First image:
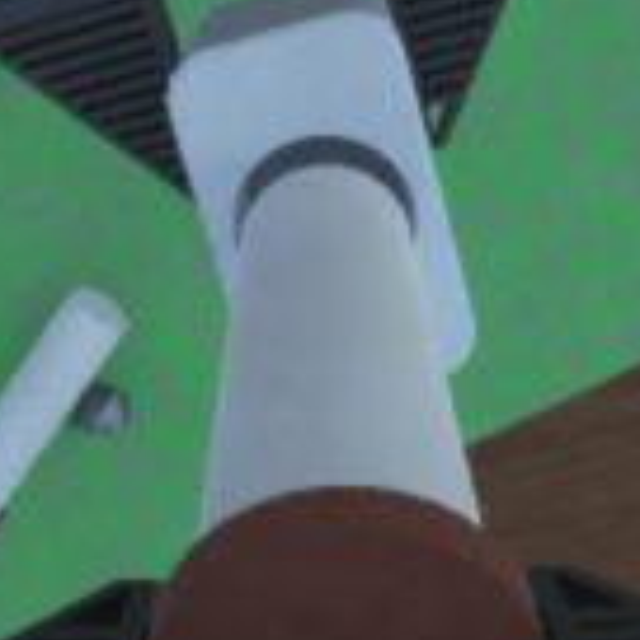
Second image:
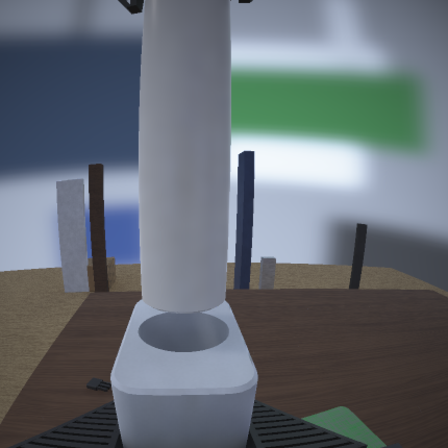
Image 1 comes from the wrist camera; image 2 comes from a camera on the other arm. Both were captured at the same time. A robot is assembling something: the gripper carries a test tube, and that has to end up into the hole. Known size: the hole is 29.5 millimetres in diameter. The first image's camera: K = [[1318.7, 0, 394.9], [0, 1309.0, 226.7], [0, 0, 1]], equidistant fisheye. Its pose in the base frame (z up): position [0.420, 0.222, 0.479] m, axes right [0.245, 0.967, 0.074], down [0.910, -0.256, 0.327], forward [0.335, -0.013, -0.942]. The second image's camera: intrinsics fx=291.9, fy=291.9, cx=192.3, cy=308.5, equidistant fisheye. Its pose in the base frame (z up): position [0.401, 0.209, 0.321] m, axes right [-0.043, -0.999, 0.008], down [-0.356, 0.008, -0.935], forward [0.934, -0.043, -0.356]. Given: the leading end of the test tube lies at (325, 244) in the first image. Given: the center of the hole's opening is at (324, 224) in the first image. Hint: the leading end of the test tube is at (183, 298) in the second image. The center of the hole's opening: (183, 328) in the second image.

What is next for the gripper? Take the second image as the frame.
It's lined up and straight, so push it straight in.
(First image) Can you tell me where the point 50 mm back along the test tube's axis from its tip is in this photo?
(331, 379)
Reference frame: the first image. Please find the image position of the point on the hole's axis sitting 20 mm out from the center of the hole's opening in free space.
(326, 265)
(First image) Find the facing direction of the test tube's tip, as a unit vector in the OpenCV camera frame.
[-0.06, -0.30, 0.95]
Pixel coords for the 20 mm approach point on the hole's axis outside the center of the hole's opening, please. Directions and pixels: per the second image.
(183, 268)
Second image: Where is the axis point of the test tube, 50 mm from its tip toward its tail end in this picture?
(185, 132)
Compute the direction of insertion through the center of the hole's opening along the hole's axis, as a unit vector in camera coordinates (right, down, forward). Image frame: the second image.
[-0.01, 0.92, 0.38]
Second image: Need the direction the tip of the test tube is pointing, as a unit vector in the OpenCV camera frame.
[-0.01, 0.92, 0.38]
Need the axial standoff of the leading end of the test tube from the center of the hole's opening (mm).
10.3 mm
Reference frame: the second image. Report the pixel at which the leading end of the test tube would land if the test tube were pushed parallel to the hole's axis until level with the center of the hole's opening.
(183, 328)
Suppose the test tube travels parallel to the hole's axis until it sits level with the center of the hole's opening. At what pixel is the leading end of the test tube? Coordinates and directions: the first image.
(324, 224)
